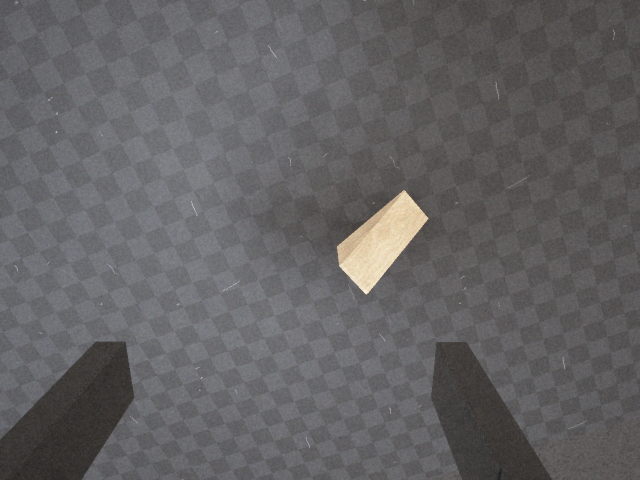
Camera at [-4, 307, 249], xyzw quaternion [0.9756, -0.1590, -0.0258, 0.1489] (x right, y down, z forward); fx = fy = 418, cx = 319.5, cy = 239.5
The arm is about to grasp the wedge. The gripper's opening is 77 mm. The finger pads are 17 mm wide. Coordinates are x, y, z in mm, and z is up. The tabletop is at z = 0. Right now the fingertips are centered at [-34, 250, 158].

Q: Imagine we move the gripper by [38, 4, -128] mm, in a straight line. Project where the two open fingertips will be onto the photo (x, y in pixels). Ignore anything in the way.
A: [295, 202] and [439, 202]

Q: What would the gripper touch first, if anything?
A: Nothing
